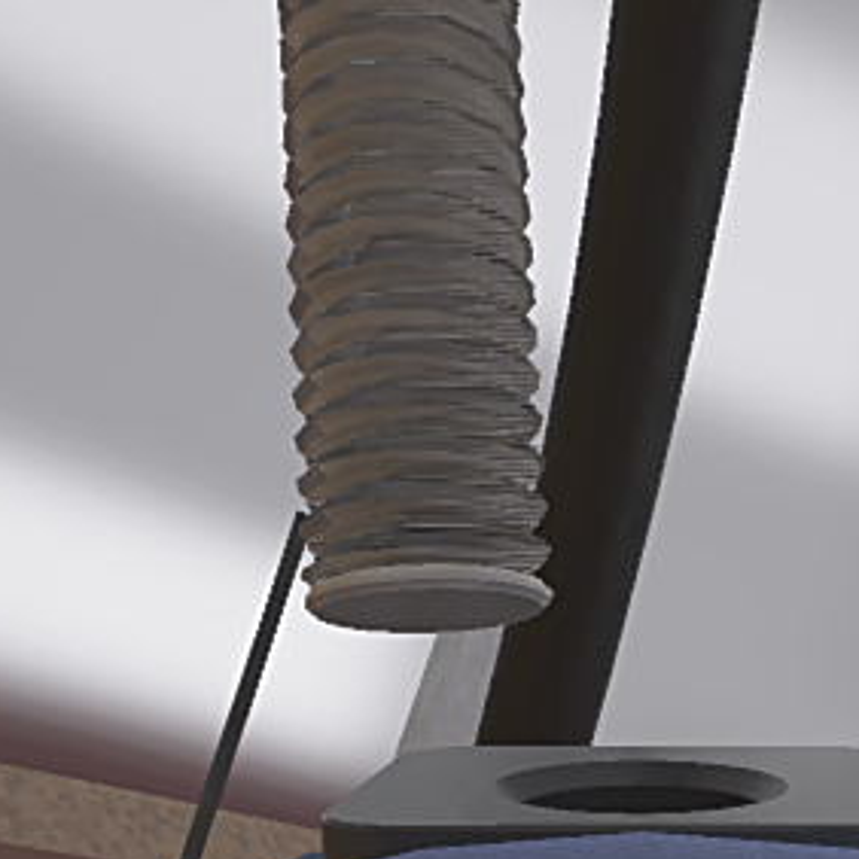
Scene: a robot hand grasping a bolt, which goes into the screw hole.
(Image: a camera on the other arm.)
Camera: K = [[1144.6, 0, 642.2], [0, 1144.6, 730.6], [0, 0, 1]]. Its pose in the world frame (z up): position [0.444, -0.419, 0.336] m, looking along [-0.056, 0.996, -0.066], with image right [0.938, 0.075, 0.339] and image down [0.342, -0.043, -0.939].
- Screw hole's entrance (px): (640,783)
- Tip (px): (430,612)
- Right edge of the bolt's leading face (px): (543,607)
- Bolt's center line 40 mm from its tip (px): (406,136)
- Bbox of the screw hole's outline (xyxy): [515, 763, 764, 808]
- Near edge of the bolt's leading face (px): (417,589)
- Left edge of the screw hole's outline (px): (515,786)
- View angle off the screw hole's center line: 79.6°
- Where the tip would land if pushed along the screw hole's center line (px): (434,787)
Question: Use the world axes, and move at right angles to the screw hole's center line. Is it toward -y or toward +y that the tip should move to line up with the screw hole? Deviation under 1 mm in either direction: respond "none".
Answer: +y
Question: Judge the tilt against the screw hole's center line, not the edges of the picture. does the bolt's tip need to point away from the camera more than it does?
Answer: yes
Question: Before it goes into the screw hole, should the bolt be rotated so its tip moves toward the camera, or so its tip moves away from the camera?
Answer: It should be rotated so its tip moves away from the camera.
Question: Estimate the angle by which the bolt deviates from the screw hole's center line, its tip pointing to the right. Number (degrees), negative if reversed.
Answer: +2.4
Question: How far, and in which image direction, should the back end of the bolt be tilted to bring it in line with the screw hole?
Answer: 2.4° to the right
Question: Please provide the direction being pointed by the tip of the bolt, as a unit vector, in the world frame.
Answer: [0.41, -0.12, -0.91]
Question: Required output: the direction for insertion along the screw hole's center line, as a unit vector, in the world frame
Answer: [0.33, 0.09, -0.94]
